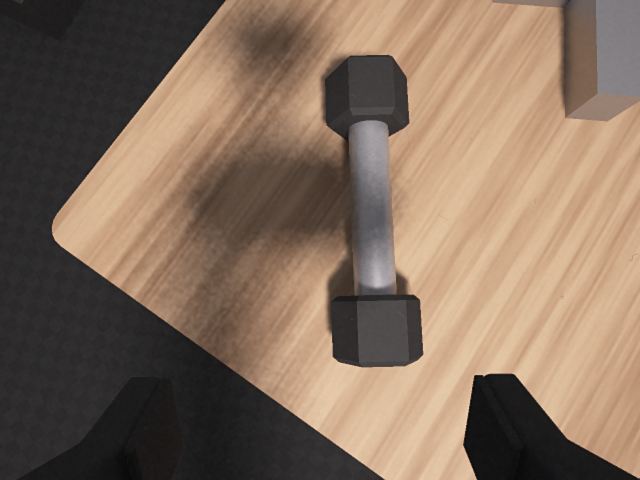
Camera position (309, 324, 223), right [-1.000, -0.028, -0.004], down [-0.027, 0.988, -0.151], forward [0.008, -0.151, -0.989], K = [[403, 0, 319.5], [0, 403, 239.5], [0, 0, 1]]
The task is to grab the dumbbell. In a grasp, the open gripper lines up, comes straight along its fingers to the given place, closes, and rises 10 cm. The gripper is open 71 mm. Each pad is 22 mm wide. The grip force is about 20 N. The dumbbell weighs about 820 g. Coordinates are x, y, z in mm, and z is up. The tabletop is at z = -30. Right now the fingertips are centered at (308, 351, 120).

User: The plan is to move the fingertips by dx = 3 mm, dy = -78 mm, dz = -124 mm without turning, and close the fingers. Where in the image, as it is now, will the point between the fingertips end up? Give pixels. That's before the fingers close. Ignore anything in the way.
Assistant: (321, 211)

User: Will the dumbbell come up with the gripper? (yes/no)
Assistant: no
